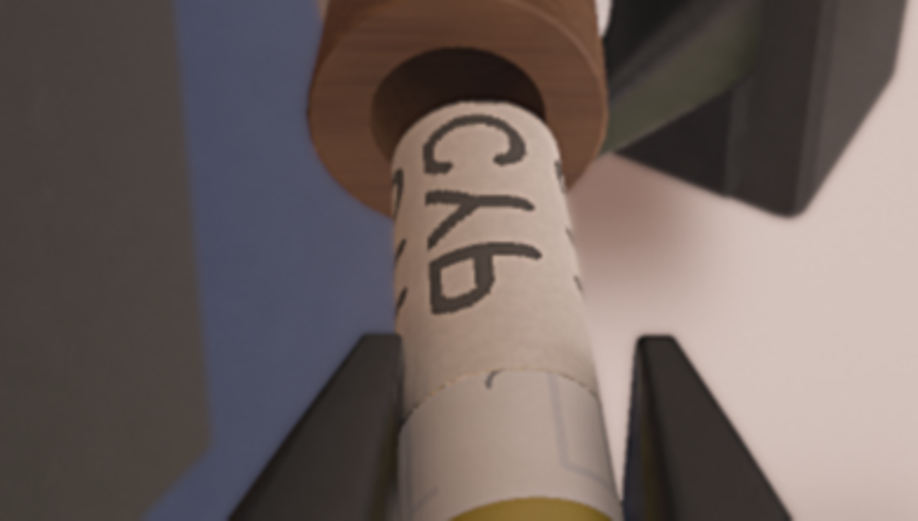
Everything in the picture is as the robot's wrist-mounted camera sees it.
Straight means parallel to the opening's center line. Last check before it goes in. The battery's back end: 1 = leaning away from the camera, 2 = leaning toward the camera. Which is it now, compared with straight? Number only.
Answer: 1
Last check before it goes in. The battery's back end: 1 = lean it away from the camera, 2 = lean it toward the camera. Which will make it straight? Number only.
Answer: 2
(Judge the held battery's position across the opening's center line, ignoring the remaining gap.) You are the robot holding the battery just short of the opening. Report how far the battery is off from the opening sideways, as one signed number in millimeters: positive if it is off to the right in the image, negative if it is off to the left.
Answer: +1.7 mm
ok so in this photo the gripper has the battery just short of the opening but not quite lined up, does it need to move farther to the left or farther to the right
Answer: farther to the left
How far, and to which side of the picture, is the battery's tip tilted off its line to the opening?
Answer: 5.1° to the left
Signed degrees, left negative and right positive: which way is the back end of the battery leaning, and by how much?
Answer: +5.1°
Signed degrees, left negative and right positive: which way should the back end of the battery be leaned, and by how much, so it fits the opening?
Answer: -5.1°
